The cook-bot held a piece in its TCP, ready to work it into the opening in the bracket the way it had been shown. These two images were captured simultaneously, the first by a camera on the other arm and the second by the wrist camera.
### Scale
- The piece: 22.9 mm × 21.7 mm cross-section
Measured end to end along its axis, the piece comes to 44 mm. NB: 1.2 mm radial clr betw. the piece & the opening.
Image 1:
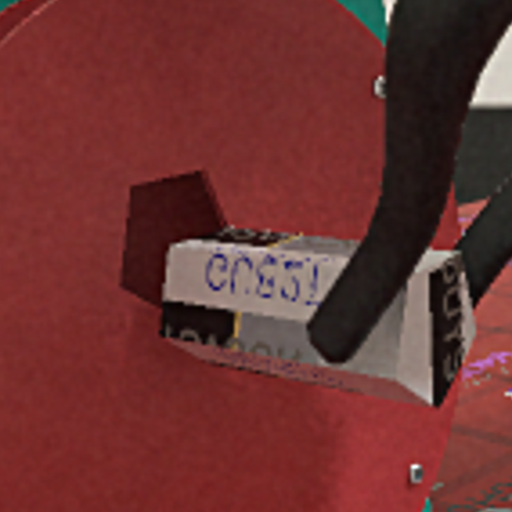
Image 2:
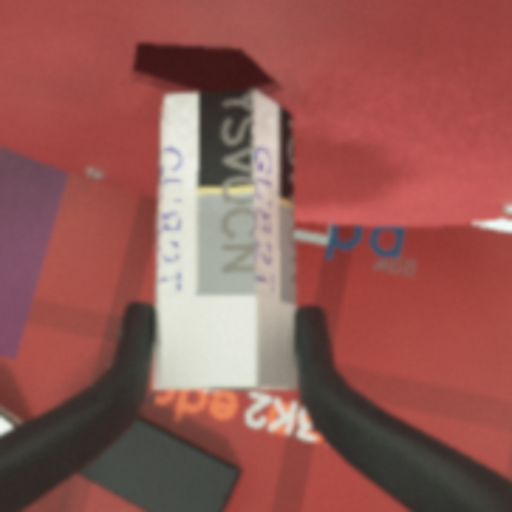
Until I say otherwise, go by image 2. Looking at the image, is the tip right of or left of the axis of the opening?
Right
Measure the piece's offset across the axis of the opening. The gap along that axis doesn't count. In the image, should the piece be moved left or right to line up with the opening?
Left
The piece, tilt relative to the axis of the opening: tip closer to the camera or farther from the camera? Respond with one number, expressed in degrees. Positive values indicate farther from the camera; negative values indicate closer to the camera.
-2
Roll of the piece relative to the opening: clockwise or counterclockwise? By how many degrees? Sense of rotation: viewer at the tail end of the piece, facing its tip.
Counterclockwise, 1°
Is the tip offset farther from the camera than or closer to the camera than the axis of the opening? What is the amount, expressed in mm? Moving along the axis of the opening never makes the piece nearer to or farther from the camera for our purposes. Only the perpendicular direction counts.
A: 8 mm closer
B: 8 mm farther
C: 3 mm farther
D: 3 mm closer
B
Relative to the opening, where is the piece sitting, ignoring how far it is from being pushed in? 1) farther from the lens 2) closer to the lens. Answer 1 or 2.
1
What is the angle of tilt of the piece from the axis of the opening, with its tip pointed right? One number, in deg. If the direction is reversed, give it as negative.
-8
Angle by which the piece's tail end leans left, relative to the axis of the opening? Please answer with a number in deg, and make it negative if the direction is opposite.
-8
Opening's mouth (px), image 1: (177, 243)
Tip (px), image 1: (204, 294)
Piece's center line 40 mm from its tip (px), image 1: (411, 326)
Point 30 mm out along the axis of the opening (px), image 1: (310, 253)
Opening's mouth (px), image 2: (202, 74)
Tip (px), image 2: (221, 111)
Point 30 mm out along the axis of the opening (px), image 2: (173, 261)
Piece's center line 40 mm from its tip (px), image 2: (220, 359)
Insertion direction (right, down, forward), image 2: [0.14, -0.95, 0.30]
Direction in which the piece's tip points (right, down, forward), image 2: [0.01, -0.97, 0.26]
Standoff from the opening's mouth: 3 mm
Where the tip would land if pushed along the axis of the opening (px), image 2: (223, 96)
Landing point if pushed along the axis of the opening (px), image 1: (193, 293)
